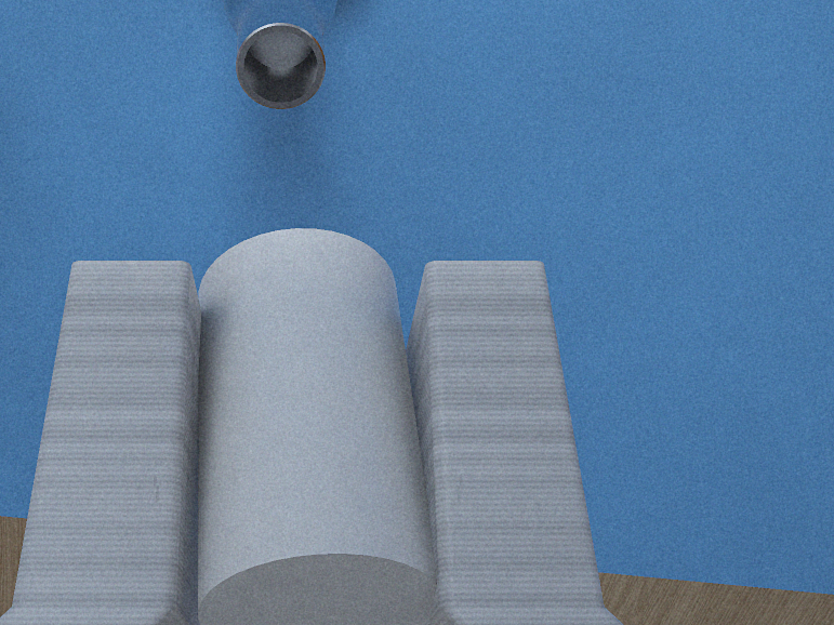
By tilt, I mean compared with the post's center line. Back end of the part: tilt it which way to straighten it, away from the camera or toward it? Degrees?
Toward the camera, 16°
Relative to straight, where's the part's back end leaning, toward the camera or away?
It's leaning away from the camera.
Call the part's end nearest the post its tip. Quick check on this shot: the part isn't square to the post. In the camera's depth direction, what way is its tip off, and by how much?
Toward the camera, 16°
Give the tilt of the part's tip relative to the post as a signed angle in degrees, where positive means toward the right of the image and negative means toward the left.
-2°
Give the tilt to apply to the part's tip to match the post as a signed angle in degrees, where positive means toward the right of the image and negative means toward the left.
+2°
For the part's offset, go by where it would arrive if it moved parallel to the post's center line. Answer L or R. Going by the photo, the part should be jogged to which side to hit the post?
L
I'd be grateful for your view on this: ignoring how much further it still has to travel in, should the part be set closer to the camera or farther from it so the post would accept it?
closer
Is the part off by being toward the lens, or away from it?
Away from the lens, 4.2 mm.
